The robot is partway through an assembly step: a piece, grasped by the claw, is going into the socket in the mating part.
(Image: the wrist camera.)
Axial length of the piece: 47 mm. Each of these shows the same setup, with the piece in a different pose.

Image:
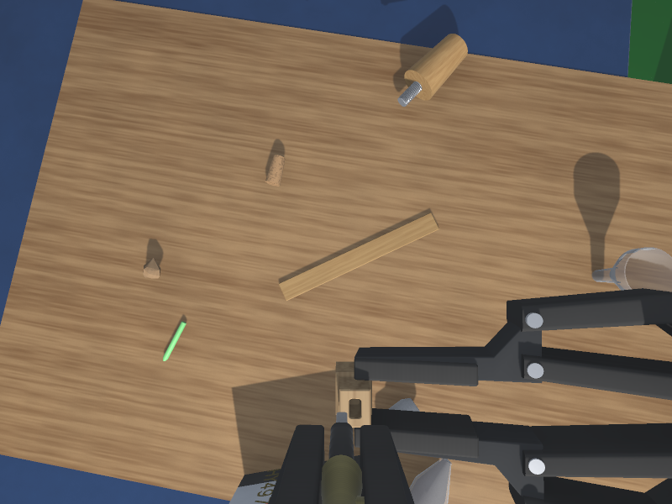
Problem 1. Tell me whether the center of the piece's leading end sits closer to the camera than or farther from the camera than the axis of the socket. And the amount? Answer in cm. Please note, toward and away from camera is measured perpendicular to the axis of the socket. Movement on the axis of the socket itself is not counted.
0.0 cm
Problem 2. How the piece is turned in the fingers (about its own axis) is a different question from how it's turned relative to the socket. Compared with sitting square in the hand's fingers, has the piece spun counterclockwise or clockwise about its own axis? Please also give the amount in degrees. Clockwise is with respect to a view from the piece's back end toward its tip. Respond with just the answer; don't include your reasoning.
0°
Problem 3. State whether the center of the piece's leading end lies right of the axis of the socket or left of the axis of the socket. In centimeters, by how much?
Left, 0.4 cm
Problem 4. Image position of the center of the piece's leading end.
(341, 420)
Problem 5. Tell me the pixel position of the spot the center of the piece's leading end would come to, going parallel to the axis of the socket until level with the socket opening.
(341, 408)

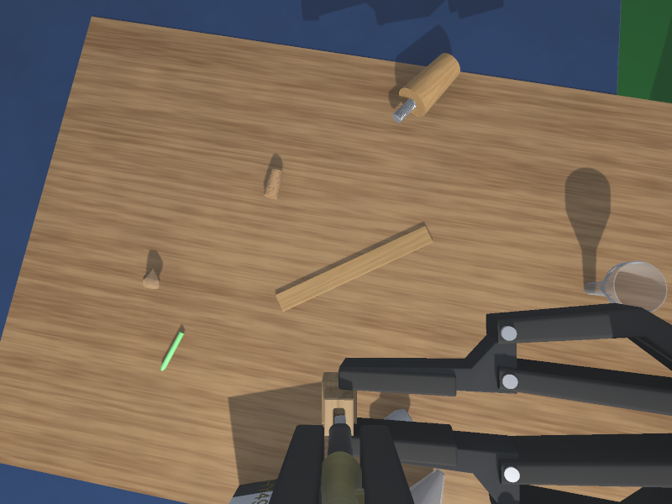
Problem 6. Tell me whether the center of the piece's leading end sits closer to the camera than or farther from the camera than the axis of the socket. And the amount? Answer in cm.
Closer, 0.4 cm
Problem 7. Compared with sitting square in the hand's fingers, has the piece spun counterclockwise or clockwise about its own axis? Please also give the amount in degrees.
Counterclockwise, 4°
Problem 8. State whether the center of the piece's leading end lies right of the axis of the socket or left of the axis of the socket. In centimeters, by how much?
Right, 0.1 cm
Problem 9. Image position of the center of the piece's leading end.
(340, 424)
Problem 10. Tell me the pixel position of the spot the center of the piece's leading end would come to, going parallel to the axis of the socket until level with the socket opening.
(341, 406)

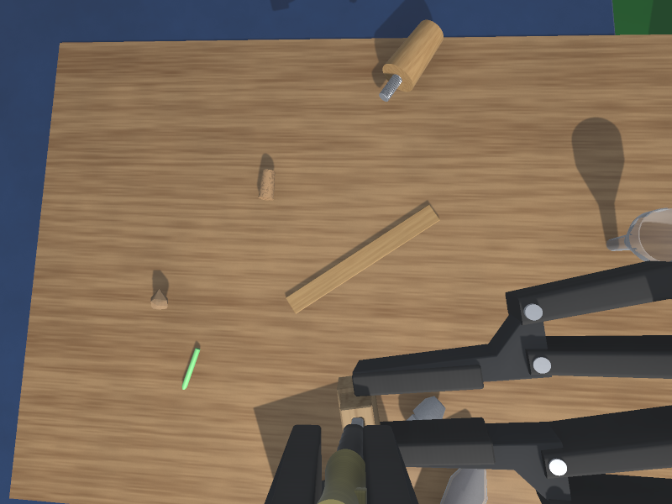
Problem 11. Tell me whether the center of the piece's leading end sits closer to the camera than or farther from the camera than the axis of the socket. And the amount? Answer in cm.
Closer, 0.2 cm
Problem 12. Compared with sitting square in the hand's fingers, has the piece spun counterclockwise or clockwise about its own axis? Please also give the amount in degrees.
0°
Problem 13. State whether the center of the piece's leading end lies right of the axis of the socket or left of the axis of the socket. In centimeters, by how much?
0.0 cm
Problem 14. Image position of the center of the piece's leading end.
(357, 427)
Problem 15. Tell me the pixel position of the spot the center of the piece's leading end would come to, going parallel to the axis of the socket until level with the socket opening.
(357, 420)

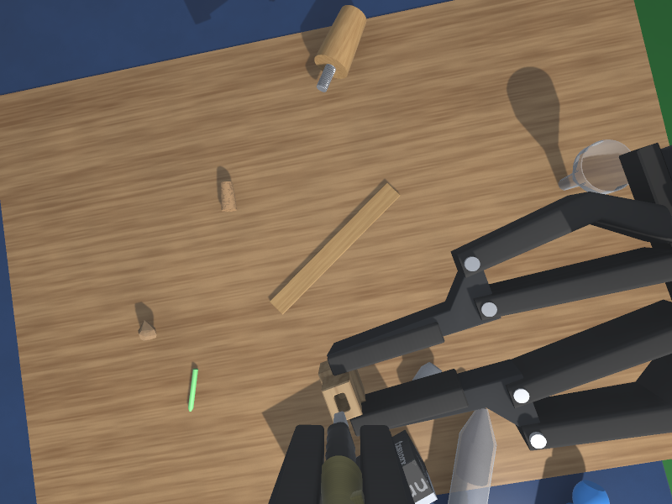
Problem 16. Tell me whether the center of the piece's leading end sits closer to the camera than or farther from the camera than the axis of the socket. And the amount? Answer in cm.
0.0 cm
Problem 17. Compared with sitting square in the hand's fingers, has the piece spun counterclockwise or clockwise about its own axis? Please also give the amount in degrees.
Counterclockwise, 18°
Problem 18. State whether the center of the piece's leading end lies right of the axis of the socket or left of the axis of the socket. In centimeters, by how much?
0.0 cm
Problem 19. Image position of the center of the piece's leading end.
(341, 420)
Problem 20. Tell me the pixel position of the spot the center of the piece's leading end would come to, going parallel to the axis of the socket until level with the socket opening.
(341, 402)

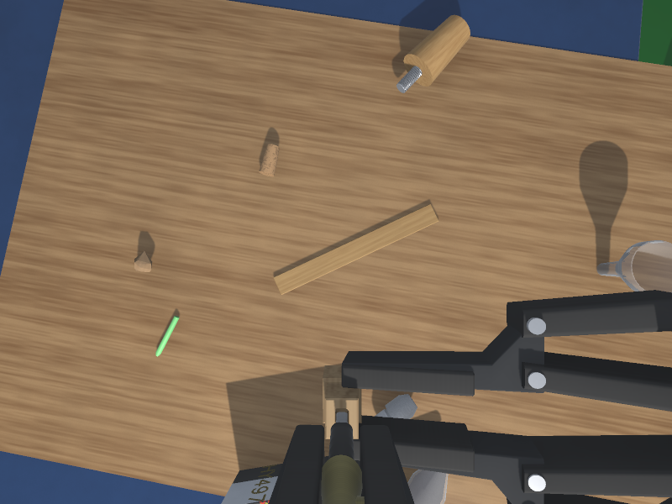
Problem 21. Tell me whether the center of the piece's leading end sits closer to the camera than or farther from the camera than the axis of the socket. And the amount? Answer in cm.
0.0 cm
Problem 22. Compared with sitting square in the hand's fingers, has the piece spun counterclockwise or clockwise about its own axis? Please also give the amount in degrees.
0°
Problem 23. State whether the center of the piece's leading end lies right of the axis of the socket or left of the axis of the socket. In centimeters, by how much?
0.0 cm
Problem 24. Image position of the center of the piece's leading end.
(341, 420)
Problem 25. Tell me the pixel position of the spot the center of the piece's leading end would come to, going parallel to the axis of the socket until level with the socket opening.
(341, 419)

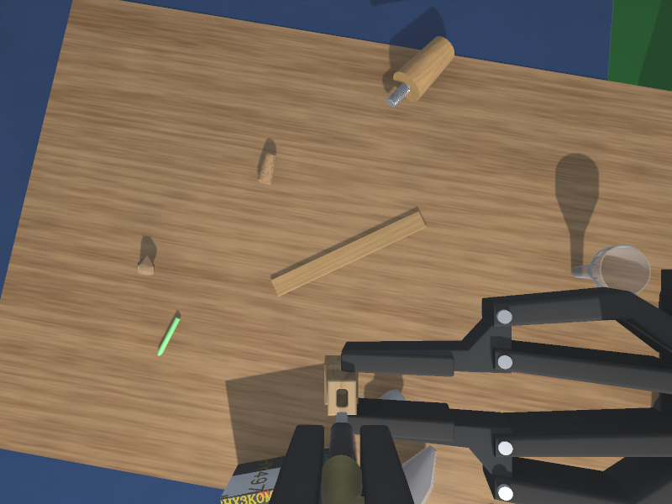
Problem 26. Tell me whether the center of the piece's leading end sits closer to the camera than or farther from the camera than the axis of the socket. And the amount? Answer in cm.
Closer, 0.1 cm
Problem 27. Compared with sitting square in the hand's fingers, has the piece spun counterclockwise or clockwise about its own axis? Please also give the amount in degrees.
0°
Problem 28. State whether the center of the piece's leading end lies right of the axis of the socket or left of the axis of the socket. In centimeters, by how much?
0.0 cm
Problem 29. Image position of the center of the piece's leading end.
(341, 420)
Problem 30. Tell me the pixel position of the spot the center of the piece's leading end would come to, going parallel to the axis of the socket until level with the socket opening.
(340, 394)

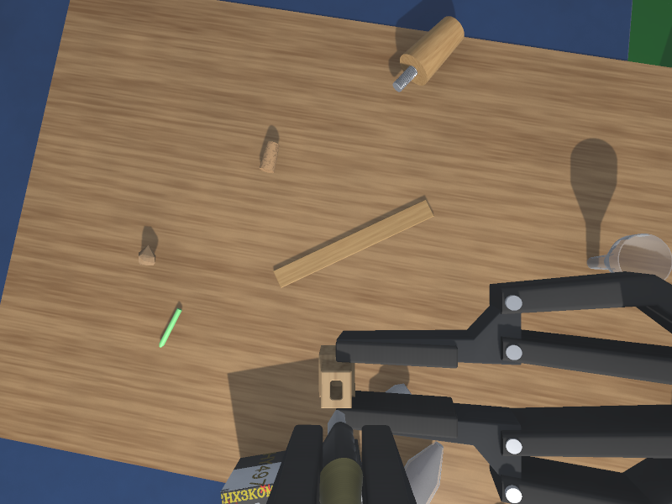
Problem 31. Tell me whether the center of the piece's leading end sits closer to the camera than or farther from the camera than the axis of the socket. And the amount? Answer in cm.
Farther, 0.4 cm
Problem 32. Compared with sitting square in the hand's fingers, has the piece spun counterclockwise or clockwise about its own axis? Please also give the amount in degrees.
Clockwise, 31°
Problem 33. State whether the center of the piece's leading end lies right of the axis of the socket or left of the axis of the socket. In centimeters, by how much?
0.0 cm
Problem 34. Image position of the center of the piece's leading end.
(336, 419)
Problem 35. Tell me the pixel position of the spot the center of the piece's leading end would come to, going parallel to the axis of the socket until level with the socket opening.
(336, 403)

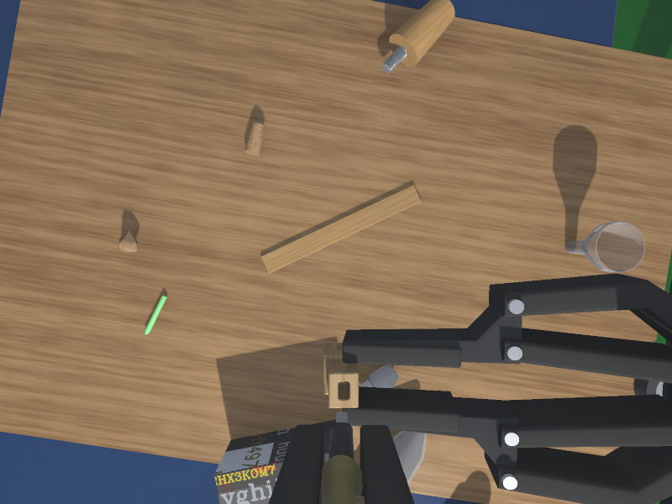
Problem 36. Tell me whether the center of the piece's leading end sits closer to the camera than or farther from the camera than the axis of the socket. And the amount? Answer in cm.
Farther, 0.2 cm
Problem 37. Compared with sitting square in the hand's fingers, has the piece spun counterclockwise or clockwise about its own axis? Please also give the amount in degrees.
0°
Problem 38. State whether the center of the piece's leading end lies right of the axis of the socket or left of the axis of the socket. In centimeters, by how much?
Left, 0.2 cm
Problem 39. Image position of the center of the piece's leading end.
(341, 420)
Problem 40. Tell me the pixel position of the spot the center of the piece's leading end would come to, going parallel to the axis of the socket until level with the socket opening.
(339, 398)
